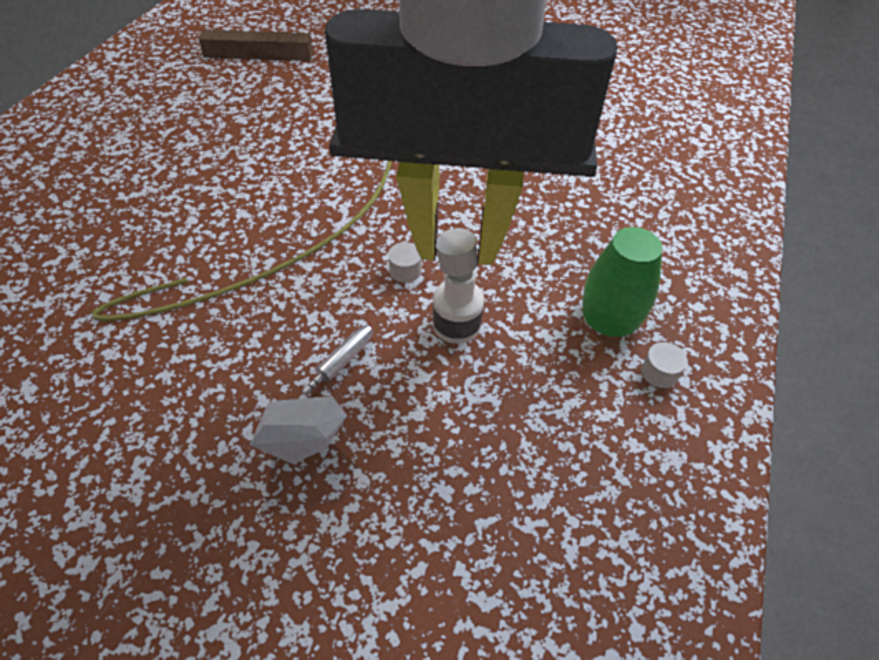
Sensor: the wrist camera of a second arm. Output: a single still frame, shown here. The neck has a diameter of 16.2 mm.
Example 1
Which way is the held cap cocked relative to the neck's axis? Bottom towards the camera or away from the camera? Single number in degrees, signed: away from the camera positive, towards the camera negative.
-3

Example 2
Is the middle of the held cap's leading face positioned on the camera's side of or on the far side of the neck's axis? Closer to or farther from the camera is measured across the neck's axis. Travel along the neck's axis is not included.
camera's side

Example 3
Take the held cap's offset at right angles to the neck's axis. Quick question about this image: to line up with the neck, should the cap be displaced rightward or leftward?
It should be displaced rightward.

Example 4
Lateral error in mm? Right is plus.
-1.3 mm

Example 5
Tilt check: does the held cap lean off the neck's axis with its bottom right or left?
right

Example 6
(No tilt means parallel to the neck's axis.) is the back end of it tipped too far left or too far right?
left
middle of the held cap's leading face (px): x=458, y=263
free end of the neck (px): x=460, y=272
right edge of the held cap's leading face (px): x=478, y=262
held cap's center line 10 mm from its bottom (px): x=456, y=248
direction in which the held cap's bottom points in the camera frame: [0.11, 0.66, 0.74]
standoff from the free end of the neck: 8.7 mm
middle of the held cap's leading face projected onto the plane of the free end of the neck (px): x=457, y=275
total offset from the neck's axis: 2.3 mm
